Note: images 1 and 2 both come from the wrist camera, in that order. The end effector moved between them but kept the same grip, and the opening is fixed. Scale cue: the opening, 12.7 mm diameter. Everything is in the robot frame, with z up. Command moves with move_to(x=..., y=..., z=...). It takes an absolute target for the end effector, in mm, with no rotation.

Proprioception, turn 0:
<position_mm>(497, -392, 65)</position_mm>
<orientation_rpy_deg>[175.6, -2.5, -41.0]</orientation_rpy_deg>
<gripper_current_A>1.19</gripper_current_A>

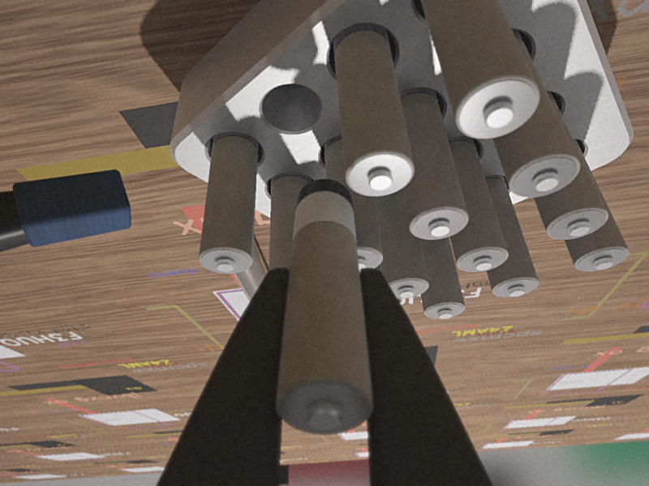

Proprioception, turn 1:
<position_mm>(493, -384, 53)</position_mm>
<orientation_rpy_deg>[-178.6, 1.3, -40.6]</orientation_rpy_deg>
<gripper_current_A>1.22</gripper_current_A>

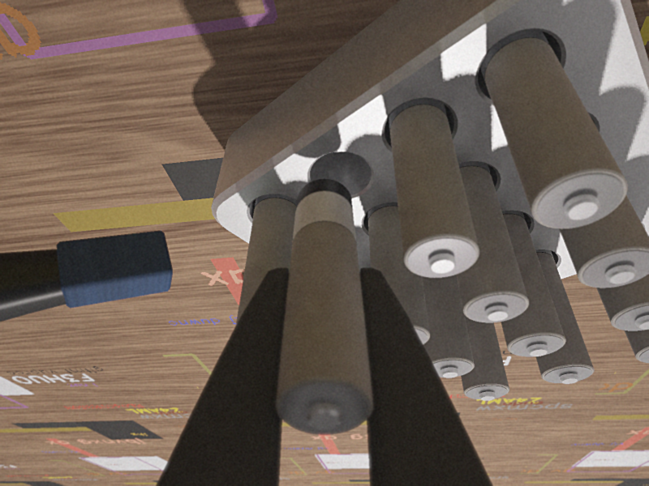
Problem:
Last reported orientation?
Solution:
[-178.6, 1.3, -40.6]
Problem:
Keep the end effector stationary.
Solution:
move_to(x=493, y=-384, z=53)
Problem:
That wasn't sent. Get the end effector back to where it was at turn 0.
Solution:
move_to(x=497, y=-392, z=65)
